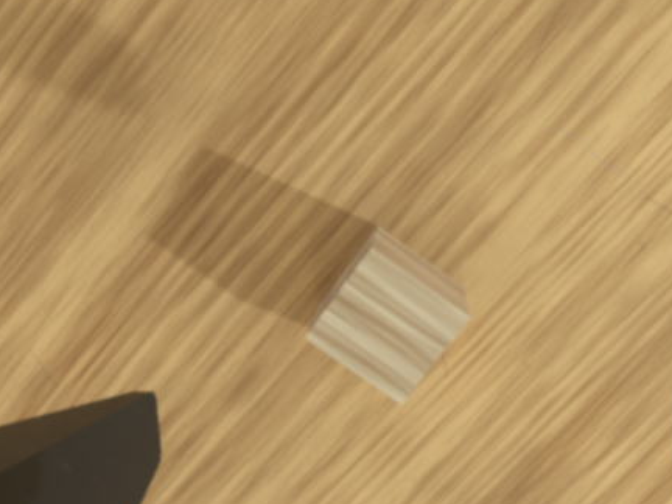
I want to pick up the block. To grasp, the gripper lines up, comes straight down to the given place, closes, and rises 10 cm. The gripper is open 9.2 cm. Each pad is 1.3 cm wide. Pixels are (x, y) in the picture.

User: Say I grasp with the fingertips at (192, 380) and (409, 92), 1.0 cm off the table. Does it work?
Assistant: No.
